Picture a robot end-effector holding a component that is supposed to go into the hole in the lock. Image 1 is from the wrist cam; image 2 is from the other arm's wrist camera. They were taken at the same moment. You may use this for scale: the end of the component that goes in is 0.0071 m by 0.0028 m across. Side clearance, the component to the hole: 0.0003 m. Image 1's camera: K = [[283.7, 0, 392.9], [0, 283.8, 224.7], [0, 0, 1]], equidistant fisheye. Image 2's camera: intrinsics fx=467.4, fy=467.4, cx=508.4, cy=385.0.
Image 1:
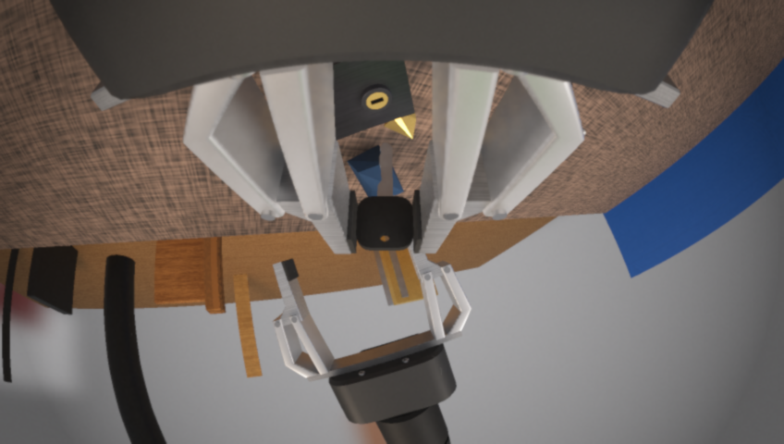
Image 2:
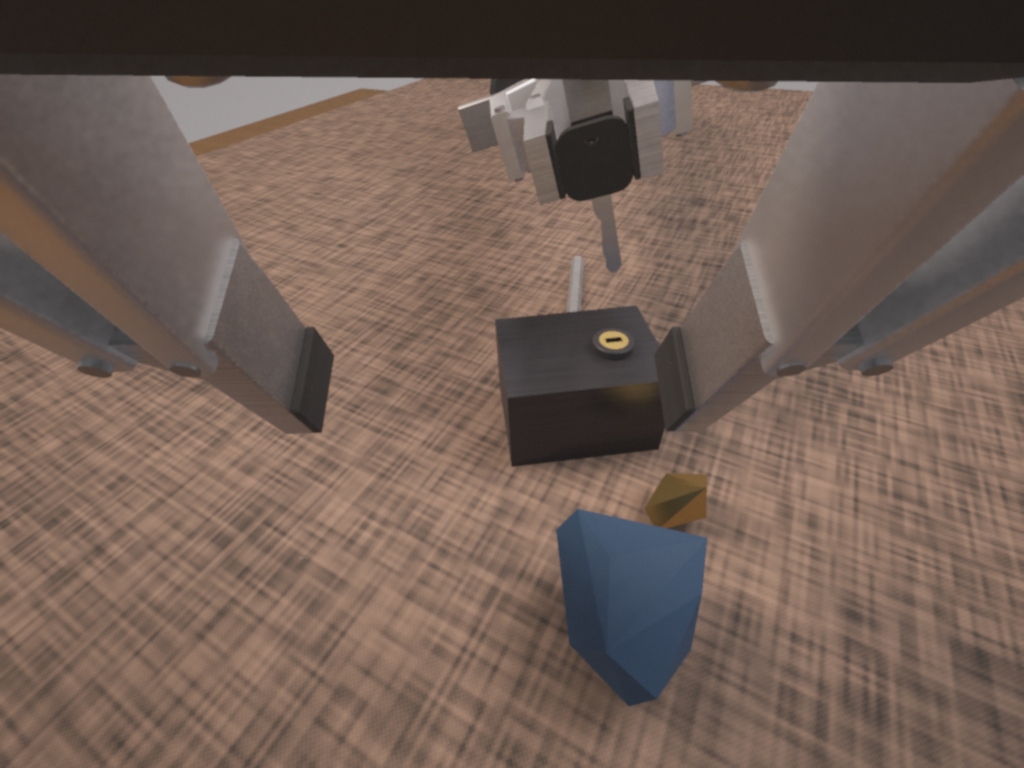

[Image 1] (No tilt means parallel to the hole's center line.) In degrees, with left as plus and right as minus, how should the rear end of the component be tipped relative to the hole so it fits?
-14°
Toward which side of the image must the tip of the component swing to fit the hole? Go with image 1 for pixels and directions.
Left
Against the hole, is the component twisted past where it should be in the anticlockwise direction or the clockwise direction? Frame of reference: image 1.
clockwise
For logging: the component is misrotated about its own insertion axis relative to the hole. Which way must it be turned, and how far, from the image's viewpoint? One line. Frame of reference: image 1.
counterclockwise 12 degrees
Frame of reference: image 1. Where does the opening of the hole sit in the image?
(377, 100)
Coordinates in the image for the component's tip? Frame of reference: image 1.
(385, 144)
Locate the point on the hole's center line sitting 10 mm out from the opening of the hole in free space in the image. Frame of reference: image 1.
(381, 111)
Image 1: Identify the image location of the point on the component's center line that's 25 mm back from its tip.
(385, 185)
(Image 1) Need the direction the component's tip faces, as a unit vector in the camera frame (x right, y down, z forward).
[-0.01, -0.91, 0.41]
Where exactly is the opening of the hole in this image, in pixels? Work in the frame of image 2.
(613, 339)
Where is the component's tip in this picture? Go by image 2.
(613, 270)
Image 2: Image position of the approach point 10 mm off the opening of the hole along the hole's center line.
(616, 322)
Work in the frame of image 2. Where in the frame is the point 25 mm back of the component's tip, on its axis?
(603, 212)
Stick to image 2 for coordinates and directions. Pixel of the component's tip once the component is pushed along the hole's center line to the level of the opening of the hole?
(605, 339)
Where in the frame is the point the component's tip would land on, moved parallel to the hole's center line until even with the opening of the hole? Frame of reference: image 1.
(370, 101)
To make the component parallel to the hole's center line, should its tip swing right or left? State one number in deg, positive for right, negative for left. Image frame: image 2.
-14
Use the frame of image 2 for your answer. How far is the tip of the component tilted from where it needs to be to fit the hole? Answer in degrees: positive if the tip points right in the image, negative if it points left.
+14°
